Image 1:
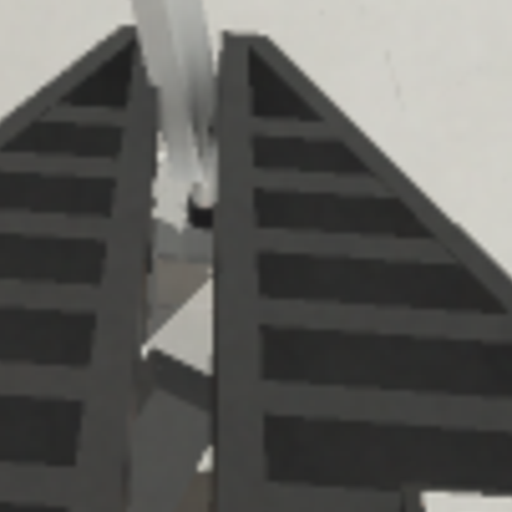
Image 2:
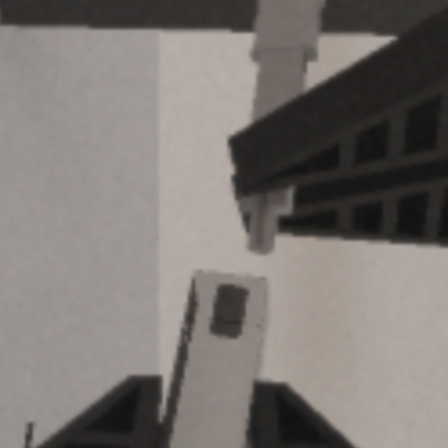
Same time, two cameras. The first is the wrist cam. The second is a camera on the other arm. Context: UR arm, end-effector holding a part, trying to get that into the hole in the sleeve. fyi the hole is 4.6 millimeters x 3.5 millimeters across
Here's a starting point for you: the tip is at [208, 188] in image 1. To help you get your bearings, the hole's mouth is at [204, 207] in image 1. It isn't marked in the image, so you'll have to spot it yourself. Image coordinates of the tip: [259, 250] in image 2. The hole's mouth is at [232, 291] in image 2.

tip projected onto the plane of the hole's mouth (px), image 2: [253, 293]
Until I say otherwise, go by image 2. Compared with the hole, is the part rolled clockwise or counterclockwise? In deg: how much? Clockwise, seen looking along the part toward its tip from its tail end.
Can't tell exactly from this view: probably between 30 degrees clockwise and 0 degrees. I'd look again from closer, or from another side.
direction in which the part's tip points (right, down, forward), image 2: [-0.16, 0.81, -0.57]
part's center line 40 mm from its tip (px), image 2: [286, 35]
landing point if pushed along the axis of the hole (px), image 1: [204, 236]
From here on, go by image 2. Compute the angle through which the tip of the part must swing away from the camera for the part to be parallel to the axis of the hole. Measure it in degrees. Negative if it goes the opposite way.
-11
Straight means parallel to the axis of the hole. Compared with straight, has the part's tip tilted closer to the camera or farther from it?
Farther from the camera.
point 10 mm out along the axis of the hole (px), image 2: [242, 233]
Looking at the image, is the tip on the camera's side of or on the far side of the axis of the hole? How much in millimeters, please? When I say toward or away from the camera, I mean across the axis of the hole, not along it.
camera's side, 0.4 mm
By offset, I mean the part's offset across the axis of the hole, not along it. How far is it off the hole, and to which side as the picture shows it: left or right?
3.0 mm to the right
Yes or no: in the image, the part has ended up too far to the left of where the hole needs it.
No
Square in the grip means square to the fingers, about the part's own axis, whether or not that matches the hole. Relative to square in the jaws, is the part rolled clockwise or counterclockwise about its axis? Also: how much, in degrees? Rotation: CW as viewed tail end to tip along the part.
Unclear from this view: somewhere between 31 degrees clockwise and 1 degree clockwise. A closer look or another angle would help.
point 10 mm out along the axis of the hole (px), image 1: [210, 142]
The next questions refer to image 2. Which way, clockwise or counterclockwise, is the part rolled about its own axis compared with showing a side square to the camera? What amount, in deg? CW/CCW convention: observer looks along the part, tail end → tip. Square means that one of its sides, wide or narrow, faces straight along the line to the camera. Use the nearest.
Can't tell exactly from this view: probably between 65 degrees clockwise and 10 degrees clockwise. I'd look again from closer, or from another side.
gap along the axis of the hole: 7.5 mm
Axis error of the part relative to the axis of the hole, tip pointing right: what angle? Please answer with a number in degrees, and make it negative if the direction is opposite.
2
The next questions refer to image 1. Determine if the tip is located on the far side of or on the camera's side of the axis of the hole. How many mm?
camera's side, 3.0 mm
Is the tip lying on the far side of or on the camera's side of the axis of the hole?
camera's side
